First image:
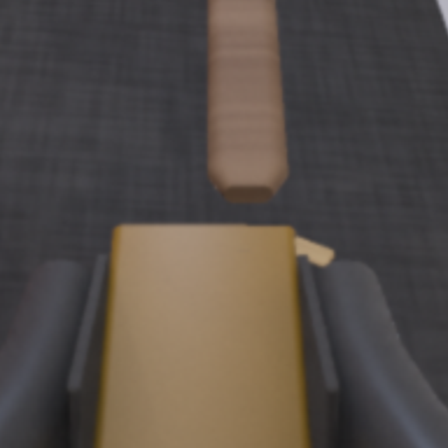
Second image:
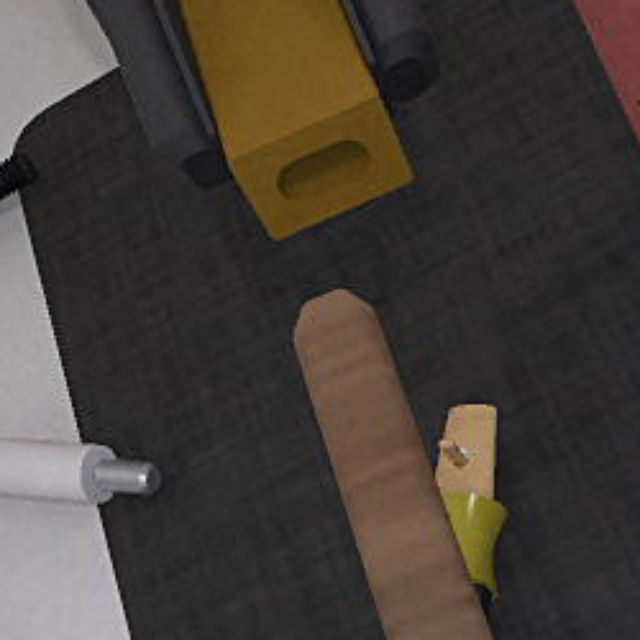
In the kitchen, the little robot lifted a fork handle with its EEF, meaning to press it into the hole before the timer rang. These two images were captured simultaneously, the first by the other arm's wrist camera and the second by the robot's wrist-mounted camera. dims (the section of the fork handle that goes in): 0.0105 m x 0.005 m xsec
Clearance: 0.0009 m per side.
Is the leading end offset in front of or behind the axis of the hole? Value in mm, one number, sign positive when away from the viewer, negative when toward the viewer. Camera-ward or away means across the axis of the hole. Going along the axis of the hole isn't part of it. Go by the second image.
4.1
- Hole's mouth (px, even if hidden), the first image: [204, 272]
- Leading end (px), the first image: [248, 194]
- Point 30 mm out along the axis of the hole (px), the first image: [205, 108]
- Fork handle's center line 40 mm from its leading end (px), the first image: [242, 17]
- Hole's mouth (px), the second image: [324, 171]
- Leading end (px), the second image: [326, 303]
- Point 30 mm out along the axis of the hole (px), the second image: [387, 348]
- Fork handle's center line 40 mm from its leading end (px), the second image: [417, 573]
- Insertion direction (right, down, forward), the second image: [-0.31, -0.82, 0.48]
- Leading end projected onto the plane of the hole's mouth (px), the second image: [294, 207]
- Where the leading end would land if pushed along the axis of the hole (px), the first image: [251, 293]

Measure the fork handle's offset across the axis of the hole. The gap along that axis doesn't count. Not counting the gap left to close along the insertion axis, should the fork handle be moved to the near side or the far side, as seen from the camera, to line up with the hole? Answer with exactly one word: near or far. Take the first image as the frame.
near

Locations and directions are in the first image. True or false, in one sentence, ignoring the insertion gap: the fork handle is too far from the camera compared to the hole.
True, it is too far from the camera.
